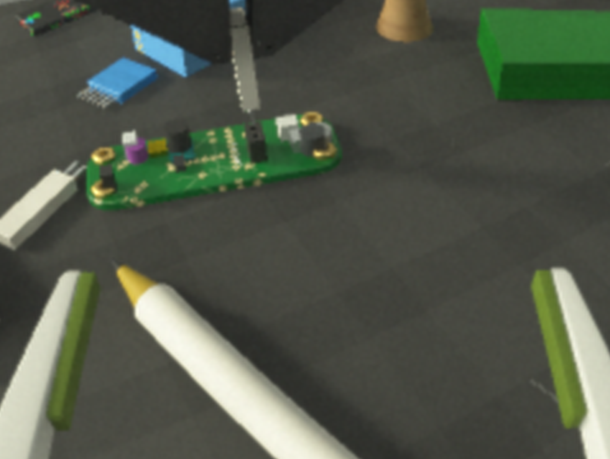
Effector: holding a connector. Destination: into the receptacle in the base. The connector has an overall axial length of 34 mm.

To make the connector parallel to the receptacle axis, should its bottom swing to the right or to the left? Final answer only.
Left
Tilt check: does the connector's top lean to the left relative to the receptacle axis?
Yes
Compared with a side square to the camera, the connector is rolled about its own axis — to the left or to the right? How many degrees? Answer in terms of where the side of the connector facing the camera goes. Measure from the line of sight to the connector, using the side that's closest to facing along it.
Can't tell exactly from this view: probably between 26.0 degrees left and 34.0 degrees right. A closer look or another angle would help.
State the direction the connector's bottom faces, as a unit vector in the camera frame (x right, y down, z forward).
[0.05, 0.69, 0.72]
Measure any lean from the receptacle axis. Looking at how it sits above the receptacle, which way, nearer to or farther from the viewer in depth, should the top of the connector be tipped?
Away from the viewer
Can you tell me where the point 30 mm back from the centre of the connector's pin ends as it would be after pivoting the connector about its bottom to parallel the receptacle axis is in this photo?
[242, 22]
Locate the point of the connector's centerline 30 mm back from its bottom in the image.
[238, 30]
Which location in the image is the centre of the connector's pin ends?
[252, 119]
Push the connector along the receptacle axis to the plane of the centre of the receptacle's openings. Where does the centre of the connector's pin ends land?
[253, 130]
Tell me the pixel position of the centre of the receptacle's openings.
[254, 131]
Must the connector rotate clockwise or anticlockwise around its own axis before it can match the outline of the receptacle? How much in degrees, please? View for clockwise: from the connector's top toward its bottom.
Can't tell exactly from this view: probably between 12.0 degrees clockwise and 48.0 degrees anticlockwise. A closer look or another angle would help.
